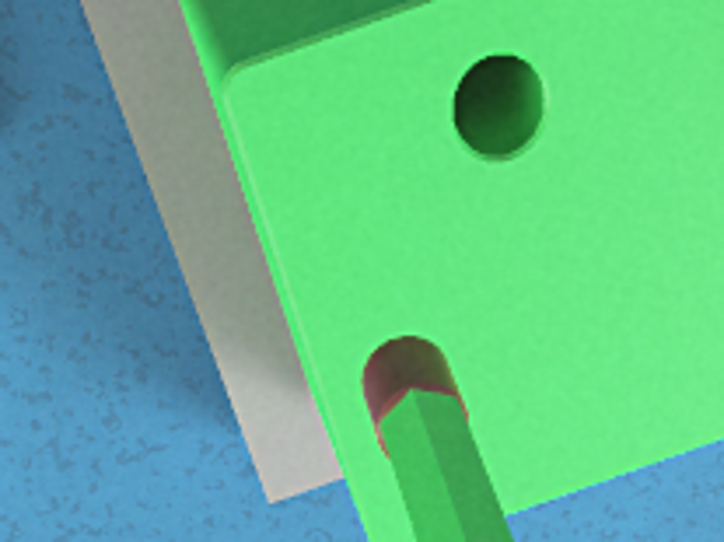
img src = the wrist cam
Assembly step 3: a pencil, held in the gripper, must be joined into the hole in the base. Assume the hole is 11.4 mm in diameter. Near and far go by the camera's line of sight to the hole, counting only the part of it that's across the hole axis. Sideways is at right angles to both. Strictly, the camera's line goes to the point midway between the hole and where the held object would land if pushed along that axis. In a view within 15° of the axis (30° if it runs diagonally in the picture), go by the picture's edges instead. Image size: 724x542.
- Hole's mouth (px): (499, 107)
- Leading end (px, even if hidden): (404, 375)
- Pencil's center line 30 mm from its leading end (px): (453, 513)
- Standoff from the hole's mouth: 30.8 mm
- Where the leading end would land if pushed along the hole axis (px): (353, 268)
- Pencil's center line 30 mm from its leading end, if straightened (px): (466, 505)

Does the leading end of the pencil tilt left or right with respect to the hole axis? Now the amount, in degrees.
Right, 3°

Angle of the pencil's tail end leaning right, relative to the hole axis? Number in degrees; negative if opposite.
-3

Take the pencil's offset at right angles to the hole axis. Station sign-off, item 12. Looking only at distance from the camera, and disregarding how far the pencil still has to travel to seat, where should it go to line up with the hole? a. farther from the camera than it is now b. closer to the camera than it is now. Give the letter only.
b
